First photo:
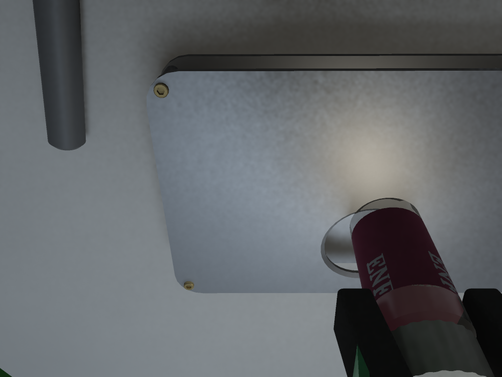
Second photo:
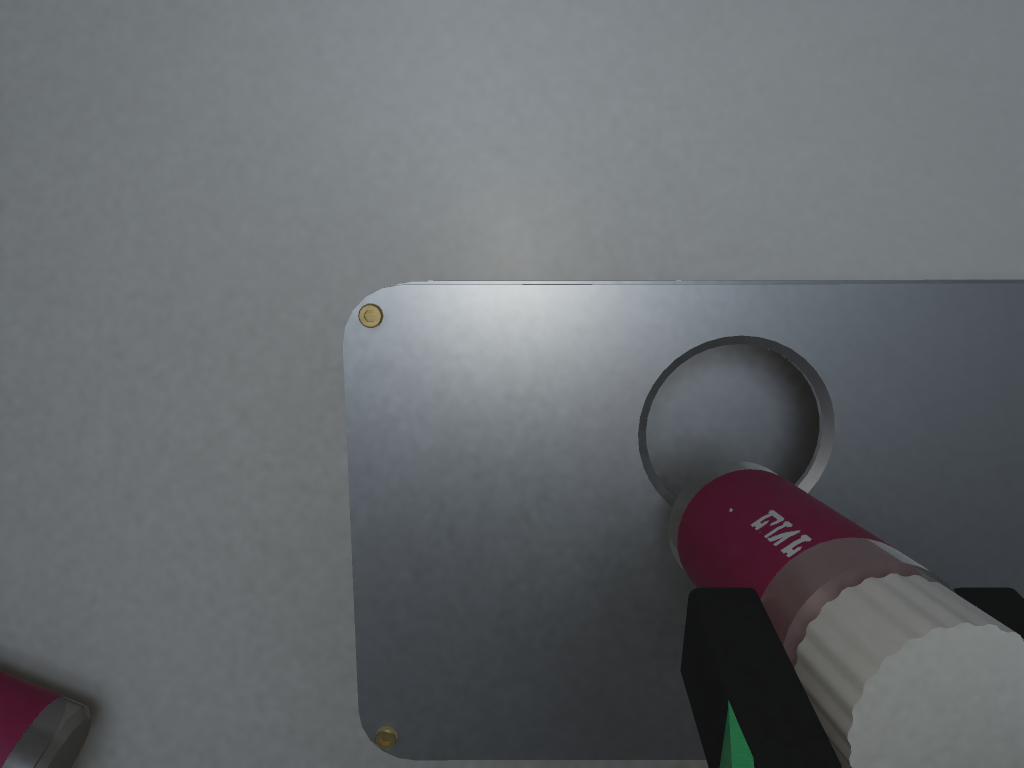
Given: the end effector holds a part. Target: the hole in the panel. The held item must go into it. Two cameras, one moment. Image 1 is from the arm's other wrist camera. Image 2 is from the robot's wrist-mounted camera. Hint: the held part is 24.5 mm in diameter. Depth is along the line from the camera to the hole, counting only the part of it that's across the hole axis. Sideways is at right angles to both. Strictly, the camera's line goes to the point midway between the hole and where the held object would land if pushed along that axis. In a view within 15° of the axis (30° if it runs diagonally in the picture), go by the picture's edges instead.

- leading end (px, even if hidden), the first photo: (383, 221)
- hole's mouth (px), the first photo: (367, 245)
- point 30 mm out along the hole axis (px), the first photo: (391, 308)
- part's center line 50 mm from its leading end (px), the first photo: (426, 349)
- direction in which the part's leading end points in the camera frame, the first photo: [0.09, -0.56, 0.82]
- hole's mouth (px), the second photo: (736, 433)
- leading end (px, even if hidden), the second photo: (729, 522)
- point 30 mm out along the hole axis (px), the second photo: (797, 482)
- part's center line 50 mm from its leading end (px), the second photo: (888, 666)
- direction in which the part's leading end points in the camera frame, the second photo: [-0.09, -0.16, 0.98]
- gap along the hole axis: 5 mm
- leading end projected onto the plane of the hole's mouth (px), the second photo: (722, 513)
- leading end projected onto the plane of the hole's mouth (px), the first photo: (379, 214)
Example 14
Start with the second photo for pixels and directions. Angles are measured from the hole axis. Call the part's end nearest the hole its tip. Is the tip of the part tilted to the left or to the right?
The tip is tilted to the left.
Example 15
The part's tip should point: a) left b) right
b
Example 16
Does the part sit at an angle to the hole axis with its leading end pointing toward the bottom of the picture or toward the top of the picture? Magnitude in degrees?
down, 1°
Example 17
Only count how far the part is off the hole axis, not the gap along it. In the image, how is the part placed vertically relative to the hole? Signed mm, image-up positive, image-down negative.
-16 mm
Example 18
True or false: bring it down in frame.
False
